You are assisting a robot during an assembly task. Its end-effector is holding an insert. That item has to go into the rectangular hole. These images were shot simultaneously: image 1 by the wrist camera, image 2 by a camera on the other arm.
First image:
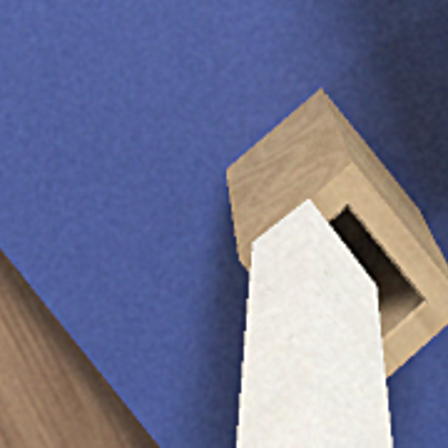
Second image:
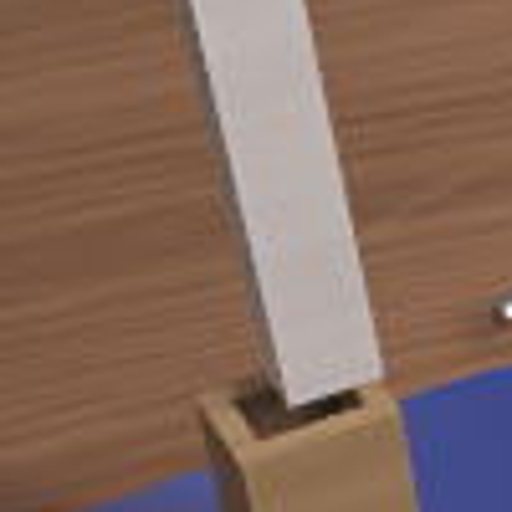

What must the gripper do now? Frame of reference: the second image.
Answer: Swing the insert's tail end 6° toward the camera, pivoting on its leading end. Shift the insert 3.2 mm left and 2.5 mm toward the camera. Then slide it straight in.
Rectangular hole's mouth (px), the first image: (354, 283)
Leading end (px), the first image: (314, 264)
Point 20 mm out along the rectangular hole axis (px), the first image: (385, 374)
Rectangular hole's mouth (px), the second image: (297, 401)
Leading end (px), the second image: (326, 376)
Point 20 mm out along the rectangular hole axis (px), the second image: (262, 234)
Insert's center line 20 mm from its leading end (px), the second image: (285, 198)
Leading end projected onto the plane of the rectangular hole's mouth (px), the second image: (327, 380)
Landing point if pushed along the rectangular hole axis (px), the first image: (313, 262)
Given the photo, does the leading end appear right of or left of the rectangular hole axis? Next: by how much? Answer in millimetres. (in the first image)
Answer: 2.8 mm left
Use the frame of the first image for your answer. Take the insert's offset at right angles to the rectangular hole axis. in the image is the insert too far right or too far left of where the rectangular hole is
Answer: too far left
